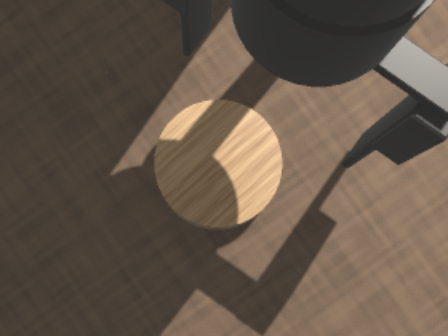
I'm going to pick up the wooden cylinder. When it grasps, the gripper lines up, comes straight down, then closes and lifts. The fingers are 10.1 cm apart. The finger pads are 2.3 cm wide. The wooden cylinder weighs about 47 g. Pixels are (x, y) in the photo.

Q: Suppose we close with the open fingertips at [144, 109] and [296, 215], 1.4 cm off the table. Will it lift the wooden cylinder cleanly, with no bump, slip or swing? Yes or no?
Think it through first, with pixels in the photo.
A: Way in: clear.
The fingers overlap it by 0.7 cm from their tips.
Width at the pads: 6.7 cm
Once gripped, the pads press on it head-on.
Weight: about 47 g
Center of mass: [217, 166], 0.2 cm horizontally from the middle of where it's gripped
The pads can hold that.
Answer: Yes
